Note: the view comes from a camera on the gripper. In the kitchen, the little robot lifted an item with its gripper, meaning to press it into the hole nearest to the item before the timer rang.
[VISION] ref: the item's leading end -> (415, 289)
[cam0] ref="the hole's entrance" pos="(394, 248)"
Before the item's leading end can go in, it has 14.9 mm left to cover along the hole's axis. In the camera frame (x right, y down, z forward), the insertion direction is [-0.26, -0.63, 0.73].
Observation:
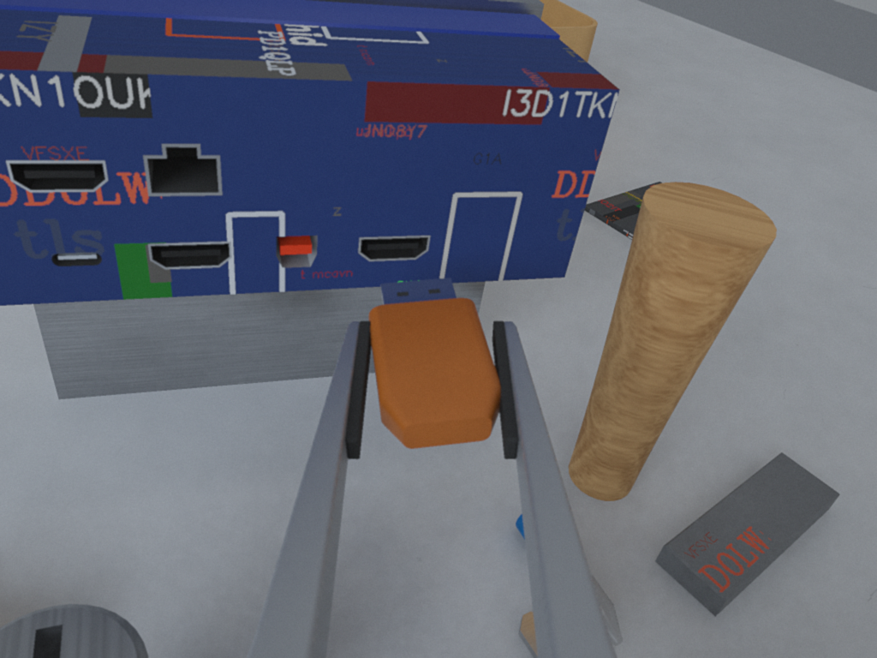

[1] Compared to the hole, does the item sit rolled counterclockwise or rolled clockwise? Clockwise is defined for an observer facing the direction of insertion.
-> counterclockwise
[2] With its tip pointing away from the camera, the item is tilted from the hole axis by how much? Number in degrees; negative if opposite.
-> 3
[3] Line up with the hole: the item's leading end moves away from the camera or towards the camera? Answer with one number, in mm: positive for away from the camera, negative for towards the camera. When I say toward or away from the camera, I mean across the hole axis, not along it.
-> -1
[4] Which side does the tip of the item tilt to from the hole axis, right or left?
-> right
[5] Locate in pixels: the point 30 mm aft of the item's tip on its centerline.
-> (438, 393)
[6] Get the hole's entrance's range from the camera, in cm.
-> 15.6 cm
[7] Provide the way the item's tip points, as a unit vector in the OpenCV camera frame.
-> [-0.15, -0.63, 0.76]
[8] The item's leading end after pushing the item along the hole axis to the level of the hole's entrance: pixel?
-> (398, 248)
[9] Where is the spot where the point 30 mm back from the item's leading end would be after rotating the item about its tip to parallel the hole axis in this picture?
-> (459, 391)
